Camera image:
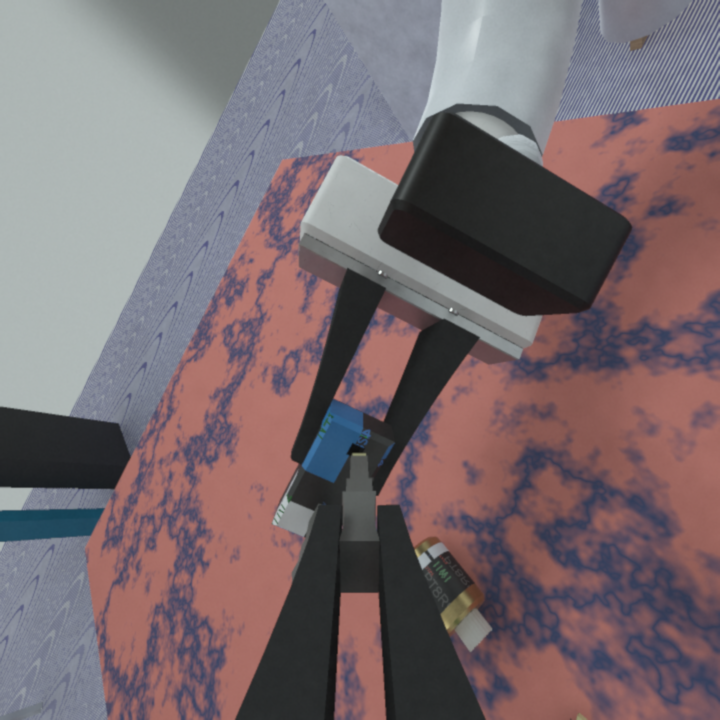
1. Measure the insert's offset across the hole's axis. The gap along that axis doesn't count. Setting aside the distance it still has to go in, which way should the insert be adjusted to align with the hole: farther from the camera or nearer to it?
Farther
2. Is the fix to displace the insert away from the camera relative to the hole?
Yes
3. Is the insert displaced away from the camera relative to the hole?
No
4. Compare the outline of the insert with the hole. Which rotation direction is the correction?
Clockwise
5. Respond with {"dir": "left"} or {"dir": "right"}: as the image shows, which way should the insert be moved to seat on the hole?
{"dir": "left"}
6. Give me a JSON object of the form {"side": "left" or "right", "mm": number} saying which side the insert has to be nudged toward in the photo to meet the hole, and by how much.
{"side": "left", "mm": 1.3}
